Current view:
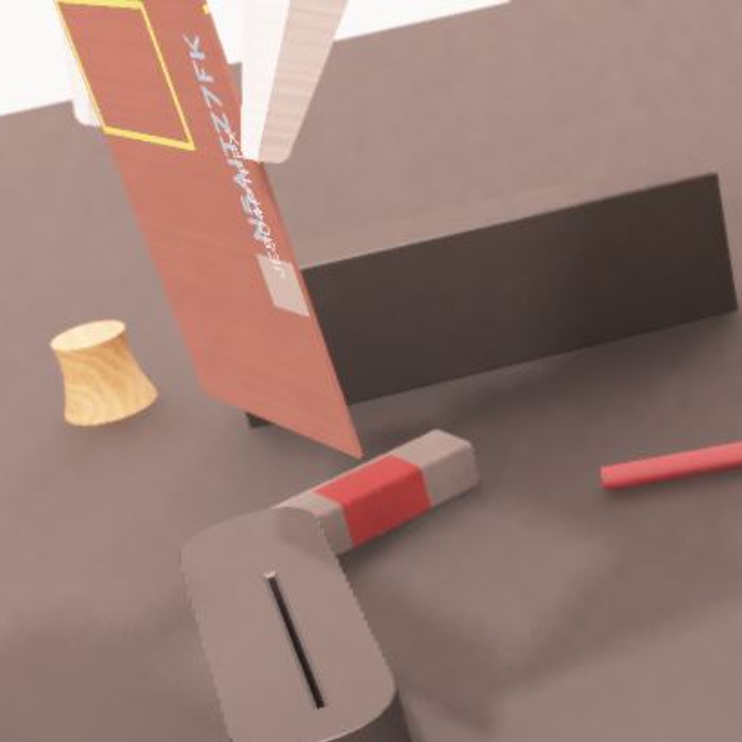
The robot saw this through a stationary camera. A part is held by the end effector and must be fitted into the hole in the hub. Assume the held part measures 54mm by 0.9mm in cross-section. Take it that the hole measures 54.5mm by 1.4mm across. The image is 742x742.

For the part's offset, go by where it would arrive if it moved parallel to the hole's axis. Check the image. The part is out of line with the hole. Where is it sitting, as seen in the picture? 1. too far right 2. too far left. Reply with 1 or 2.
1
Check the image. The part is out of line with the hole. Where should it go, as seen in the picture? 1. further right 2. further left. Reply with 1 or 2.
2
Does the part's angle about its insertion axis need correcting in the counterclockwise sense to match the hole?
No.
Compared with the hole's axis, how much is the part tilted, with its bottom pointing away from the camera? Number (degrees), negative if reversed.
1
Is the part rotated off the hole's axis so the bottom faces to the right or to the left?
right
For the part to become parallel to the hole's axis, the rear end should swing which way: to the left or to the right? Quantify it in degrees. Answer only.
right, 3°
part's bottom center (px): (279, 423)
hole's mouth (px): (293, 635)
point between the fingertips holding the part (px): (173, 141)
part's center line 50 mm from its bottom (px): (178, 148)
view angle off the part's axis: 68°
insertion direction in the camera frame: [0.16, 0.87, 0.46]
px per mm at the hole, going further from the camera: 2.6
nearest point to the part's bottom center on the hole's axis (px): (232, 438)
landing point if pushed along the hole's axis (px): (336, 619)
